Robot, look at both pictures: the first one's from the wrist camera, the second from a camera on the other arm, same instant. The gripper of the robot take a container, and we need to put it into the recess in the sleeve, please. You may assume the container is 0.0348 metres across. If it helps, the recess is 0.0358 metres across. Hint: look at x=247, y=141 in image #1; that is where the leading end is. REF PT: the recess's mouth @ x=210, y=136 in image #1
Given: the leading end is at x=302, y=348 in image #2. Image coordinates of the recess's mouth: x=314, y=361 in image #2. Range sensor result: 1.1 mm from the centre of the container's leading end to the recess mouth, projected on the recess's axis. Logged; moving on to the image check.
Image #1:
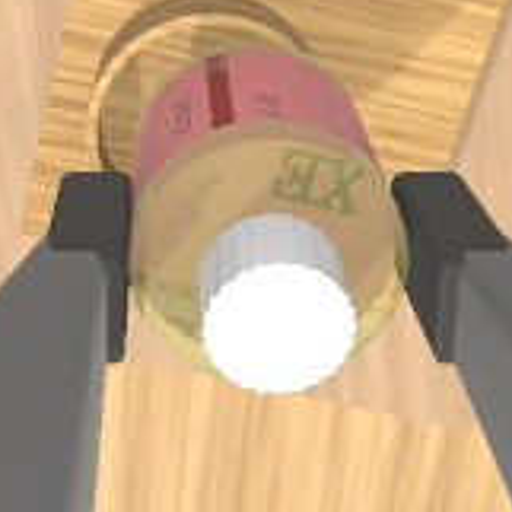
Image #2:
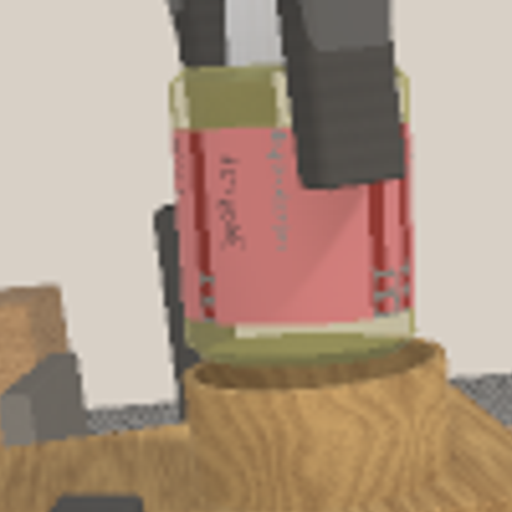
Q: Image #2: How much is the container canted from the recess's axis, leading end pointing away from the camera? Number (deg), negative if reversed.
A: -1
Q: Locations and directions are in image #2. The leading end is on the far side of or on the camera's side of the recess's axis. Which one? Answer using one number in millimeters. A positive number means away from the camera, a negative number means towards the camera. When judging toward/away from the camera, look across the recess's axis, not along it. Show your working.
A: Image #2: leading end at x=302, y=348, recess at x=314, y=361
Image #1: leading end at x=247, y=141, recess at x=210, y=136
Let g be the gap along the axis, d the offset away from image #2's camera, and s the offset to the right in image #2
s ≈ -1.7 mm
In image #2 it looks 2.2 mm out along the axis: 0.98 g + 0.2 d = 2.2
In image #1 it looks 5.6 mm across the axis (right is positive): 0.88 d - 0.47 s = 5.6
Solving: g = 1.1 mm, d = 5.5 mm
=> 5.5
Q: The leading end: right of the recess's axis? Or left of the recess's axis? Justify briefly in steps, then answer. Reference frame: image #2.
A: Leading end at x=302, y=348, recess at x=314, y=361
Gap along the axis ≈ 1.1 mm
Pushed straight in, it lands at x=303, y=355
Its miss has a component of 11.0 px left
Scale that way ≈ 6.66 px/mm
Offset = 11.0 / 6.66 = 1.7 mm
=> Left
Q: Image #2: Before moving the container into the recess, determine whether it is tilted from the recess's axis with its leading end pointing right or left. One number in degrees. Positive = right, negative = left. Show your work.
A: Leading end at x=302, y=348
30 mm back along its center line: x=292, y=146
If it were straight, that would be at x=280, y=147
The difference has a component of 12.2 px right
At about 6.84 px/mm, that's 12.2 / 6.84 = 1.8 mm
Its tail end leans asin(1.8 / 30) = 3° that way, so its leading end points left
=> -3
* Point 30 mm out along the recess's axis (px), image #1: x=219, y=212
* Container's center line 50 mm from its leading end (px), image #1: x=276, y=314
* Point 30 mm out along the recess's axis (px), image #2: x=292, y=156
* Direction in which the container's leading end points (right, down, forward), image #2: [0.03, 0.97, 0.25]
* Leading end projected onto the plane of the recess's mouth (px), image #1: x=246, y=138
